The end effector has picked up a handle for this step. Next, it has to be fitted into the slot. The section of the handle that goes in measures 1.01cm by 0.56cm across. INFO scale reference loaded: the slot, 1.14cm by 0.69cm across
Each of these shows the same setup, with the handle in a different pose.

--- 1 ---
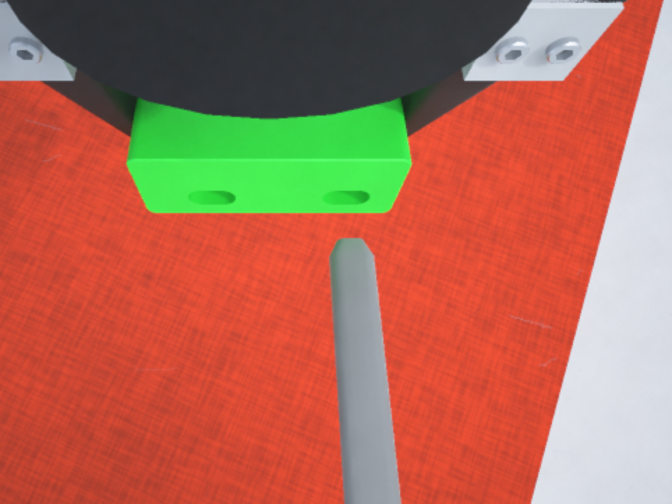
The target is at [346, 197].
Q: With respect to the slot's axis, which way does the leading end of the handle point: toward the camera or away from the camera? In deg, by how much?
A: 0 degrees
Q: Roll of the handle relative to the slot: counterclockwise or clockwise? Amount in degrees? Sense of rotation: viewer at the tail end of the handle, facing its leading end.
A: 0 degrees
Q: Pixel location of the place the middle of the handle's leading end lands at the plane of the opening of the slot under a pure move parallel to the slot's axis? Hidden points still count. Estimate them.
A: [346, 197]

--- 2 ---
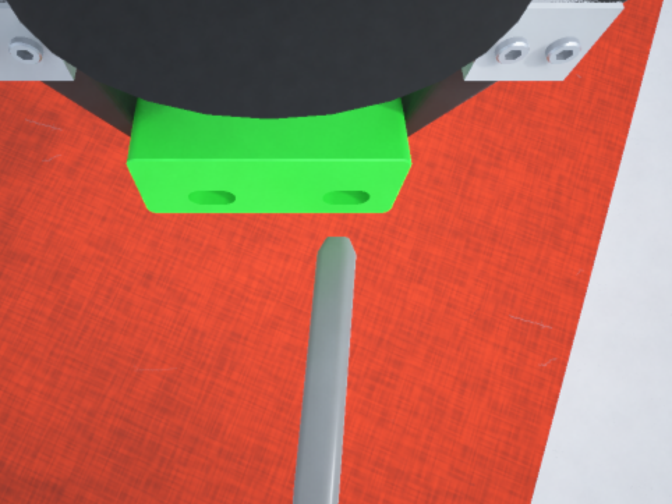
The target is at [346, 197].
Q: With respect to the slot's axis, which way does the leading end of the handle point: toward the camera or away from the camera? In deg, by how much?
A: toward, 8 degrees
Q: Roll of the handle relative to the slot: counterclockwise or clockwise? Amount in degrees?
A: counterclockwise, 29 degrees
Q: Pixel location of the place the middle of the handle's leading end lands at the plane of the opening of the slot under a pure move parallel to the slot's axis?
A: [336, 218]

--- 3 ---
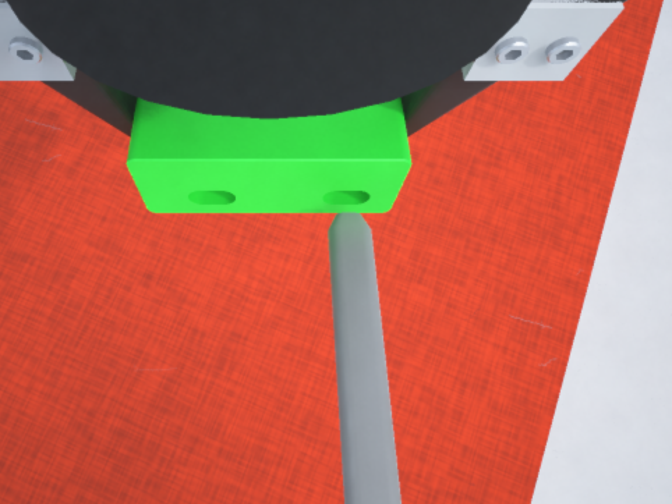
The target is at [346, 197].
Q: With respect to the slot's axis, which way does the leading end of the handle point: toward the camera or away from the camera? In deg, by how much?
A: 0 degrees
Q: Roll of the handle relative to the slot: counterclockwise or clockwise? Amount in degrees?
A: 0 degrees
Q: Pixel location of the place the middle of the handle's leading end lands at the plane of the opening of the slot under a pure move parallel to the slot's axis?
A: [346, 197]

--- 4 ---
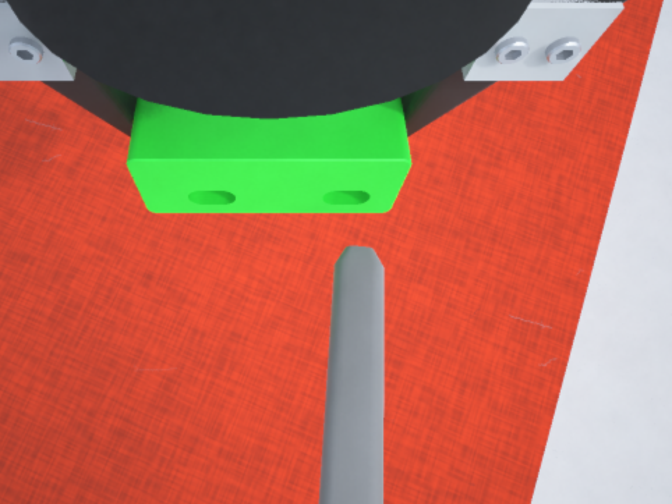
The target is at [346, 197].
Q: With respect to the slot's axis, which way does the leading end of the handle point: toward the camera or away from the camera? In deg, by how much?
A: away, 6 degrees
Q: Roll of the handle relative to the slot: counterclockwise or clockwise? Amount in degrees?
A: counterclockwise, 3 degrees
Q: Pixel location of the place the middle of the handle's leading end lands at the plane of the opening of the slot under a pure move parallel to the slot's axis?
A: [352, 180]

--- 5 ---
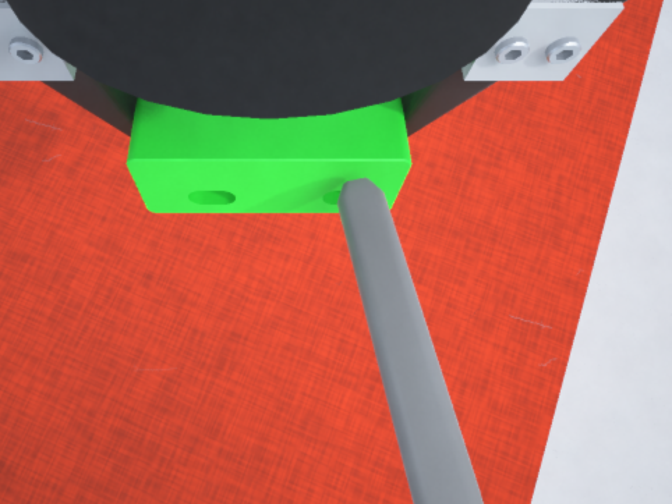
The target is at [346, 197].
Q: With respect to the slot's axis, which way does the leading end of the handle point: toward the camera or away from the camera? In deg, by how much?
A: away, 2 degrees
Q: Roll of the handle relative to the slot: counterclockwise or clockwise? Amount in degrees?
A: counterclockwise, 9 degrees
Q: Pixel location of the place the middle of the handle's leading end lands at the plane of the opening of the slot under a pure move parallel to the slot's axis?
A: [354, 170]

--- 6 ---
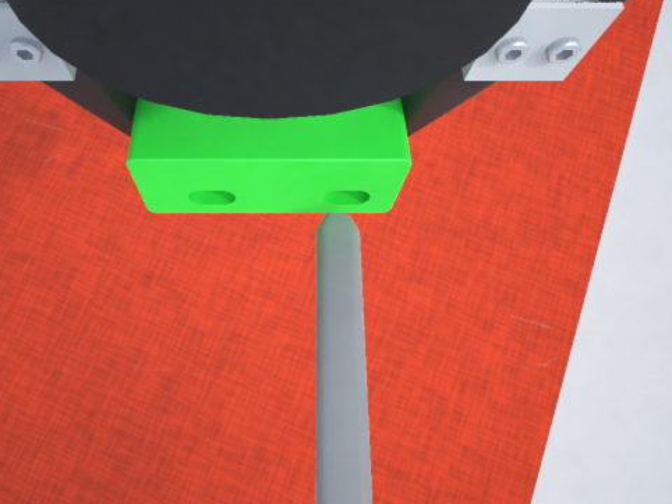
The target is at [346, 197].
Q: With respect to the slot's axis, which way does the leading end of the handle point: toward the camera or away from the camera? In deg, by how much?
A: away, 1 degree
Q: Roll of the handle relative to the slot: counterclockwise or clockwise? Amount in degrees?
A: 0 degrees
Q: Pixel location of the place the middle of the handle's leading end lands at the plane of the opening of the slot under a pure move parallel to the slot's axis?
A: [335, 197]

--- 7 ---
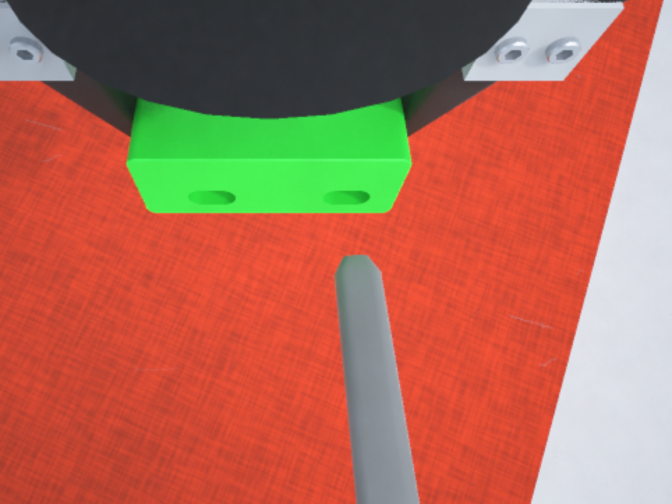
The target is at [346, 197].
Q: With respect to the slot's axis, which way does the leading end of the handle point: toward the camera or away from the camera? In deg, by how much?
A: away, 10 degrees
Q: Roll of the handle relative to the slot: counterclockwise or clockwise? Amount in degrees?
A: counterclockwise, 5 degrees
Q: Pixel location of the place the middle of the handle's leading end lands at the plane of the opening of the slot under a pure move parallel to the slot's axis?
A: [349, 194]

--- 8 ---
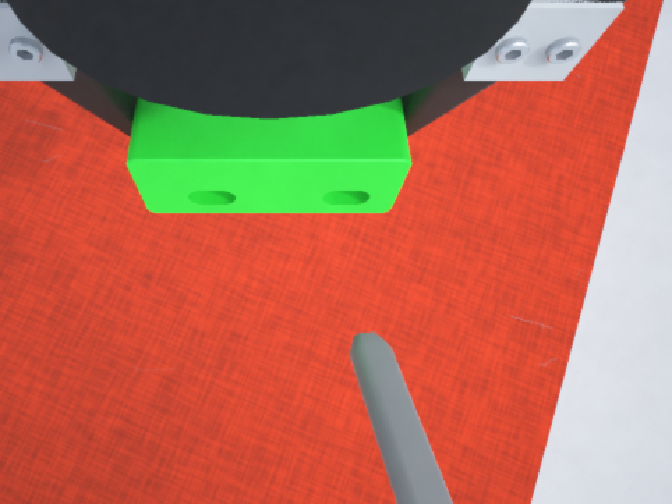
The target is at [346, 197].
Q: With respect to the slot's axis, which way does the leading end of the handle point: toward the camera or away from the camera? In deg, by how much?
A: away, 17 degrees
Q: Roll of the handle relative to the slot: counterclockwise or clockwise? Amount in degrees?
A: clockwise, 13 degrees
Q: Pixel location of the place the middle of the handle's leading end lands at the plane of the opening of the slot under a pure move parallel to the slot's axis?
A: [354, 220]
